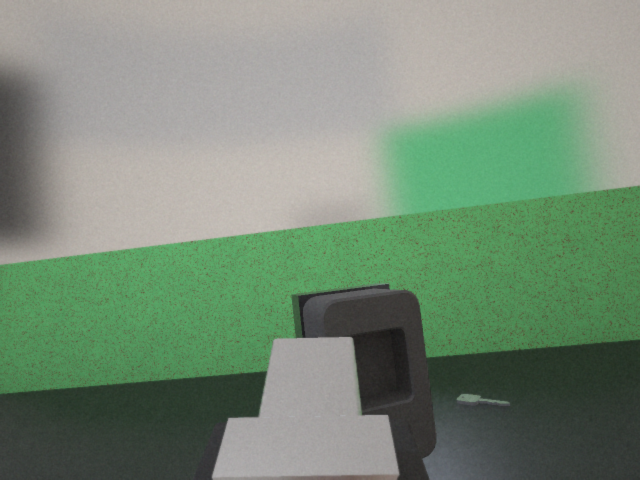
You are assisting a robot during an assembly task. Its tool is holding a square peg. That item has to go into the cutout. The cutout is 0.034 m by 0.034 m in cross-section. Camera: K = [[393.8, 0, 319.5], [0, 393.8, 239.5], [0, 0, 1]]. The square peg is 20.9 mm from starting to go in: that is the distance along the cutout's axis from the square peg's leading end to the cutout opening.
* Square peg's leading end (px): (314, 370)
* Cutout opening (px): (377, 369)
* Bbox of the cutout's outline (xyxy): [338, 327, 413, 413]
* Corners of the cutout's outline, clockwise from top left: (338, 338), (404, 327), (413, 399), (347, 413)
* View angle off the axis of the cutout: 26 deg
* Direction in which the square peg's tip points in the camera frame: [0.01, -0.38, 0.93]
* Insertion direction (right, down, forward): [-0.27, 0.10, 0.96]
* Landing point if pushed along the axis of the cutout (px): (302, 360)
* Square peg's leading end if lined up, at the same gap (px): (397, 380)

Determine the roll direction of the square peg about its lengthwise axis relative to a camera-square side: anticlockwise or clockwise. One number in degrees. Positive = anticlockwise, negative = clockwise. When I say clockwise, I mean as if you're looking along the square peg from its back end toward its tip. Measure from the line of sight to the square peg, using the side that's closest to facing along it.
4

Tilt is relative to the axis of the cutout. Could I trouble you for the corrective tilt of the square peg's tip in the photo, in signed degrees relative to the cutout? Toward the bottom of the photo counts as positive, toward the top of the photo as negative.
+28°

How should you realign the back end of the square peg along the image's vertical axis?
Tilt it up

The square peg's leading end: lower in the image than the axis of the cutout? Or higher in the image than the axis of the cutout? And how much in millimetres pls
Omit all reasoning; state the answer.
Higher, 6 mm

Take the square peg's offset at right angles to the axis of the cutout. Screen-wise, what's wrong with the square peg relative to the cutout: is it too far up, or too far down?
It's too far up on the screen.

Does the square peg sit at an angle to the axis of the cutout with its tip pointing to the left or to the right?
Right

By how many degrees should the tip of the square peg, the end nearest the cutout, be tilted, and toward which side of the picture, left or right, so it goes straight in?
14° to the left
